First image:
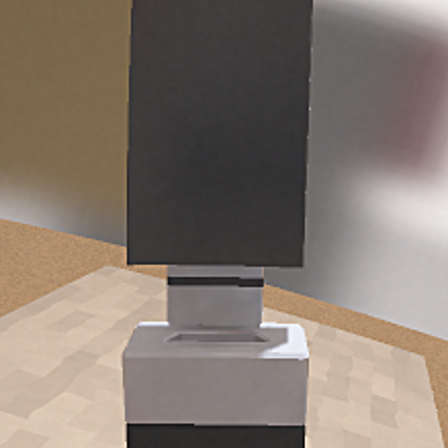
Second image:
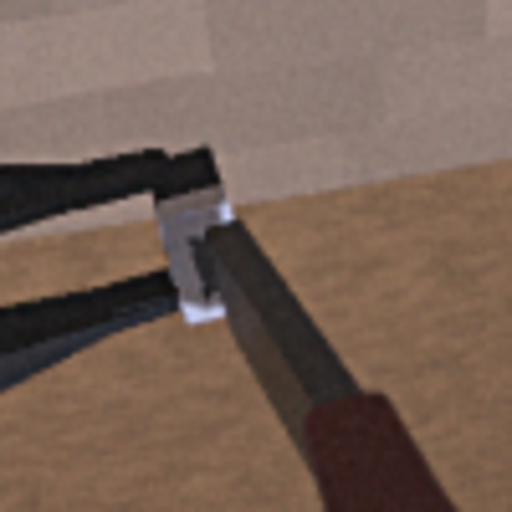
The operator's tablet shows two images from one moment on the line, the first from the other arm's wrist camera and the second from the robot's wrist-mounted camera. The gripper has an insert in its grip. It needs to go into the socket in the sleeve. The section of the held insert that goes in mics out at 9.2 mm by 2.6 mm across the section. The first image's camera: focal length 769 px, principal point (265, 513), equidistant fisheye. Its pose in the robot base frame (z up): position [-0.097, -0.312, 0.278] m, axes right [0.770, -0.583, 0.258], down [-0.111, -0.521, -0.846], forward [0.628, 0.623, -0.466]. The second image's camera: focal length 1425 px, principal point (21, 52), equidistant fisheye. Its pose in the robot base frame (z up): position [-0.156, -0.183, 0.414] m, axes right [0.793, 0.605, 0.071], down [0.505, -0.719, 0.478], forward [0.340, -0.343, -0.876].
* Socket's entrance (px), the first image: (217, 336)
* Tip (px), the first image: (214, 323)
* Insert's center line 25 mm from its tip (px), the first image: (221, 69)
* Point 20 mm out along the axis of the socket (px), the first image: (219, 123)
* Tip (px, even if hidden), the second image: (224, 260)
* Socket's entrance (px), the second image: (207, 265)
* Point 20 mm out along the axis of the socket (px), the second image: (223, 331)
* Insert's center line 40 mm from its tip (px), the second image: (308, 392)
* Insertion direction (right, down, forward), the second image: [0.02, -0.28, 0.96]
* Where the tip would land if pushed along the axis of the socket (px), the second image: (224, 258)
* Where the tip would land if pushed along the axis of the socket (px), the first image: (214, 328)

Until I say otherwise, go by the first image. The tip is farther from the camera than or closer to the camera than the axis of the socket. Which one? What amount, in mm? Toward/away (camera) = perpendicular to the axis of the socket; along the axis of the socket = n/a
Farther, 3 mm

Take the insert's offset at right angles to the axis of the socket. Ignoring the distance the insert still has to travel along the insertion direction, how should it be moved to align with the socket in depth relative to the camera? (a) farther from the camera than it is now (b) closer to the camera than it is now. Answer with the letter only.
b

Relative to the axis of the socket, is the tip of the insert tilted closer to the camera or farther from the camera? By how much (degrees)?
Closer, 8 degrees

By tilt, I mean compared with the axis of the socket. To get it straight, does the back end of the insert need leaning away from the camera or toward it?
Toward the camera

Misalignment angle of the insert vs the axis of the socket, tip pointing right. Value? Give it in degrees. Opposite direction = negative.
-1

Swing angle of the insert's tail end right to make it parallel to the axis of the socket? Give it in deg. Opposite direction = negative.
-1

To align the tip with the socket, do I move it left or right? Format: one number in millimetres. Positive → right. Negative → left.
0

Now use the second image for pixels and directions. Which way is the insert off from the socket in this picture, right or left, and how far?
Right, 3 mm

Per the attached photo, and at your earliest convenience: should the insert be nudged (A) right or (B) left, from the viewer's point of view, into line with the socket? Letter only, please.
B
